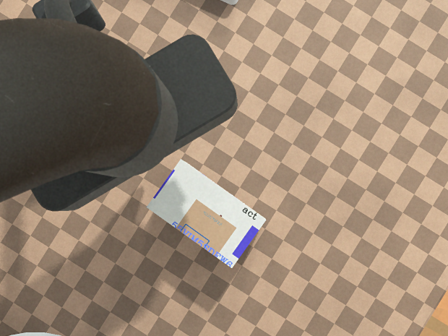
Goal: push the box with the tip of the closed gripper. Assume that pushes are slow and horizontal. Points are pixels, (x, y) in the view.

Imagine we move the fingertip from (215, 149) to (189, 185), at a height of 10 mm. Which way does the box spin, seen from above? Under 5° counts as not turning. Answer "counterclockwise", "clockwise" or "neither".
counterclockwise
